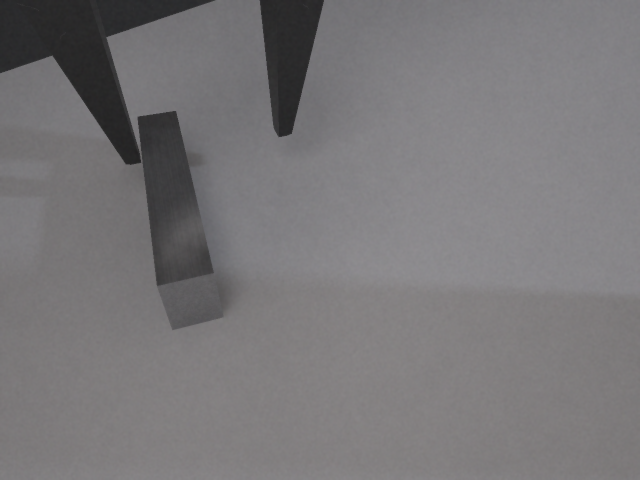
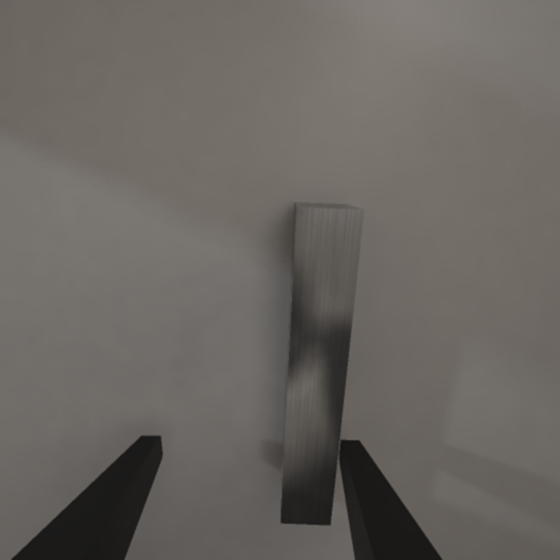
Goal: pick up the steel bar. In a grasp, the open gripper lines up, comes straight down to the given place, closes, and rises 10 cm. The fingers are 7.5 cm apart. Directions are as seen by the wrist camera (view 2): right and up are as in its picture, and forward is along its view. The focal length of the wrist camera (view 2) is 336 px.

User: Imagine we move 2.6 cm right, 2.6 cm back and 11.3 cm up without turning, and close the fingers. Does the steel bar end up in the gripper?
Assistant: No.
